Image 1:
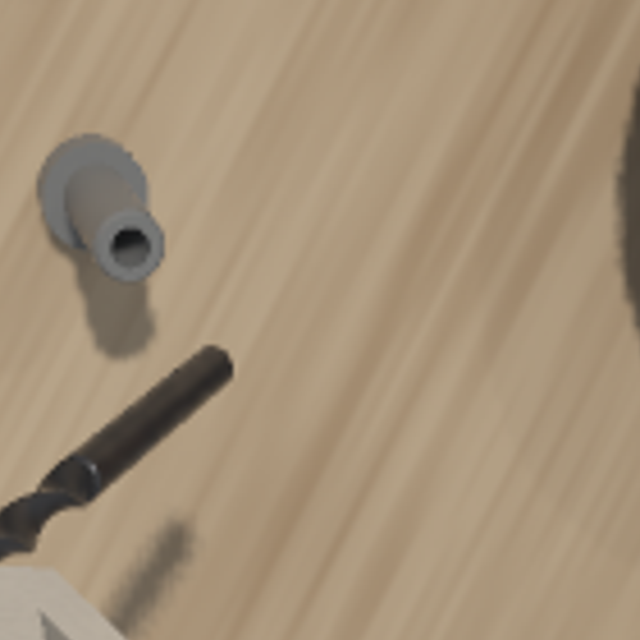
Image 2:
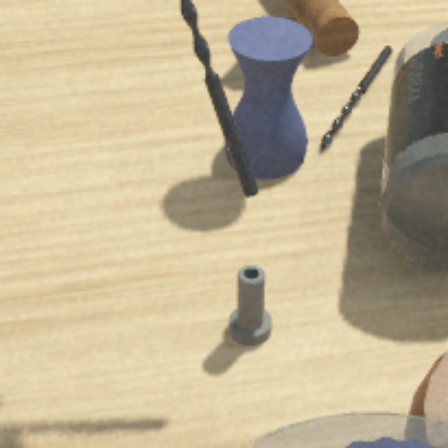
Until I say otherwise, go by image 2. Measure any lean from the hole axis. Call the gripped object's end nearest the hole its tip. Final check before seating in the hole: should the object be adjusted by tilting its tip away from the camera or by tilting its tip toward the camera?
It should be adjusted by tilting its tip 28° away from the camera.

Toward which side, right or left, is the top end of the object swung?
left

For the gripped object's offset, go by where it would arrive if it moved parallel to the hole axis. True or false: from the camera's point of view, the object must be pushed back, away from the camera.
True

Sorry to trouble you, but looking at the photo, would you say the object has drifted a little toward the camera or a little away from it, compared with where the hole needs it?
toward
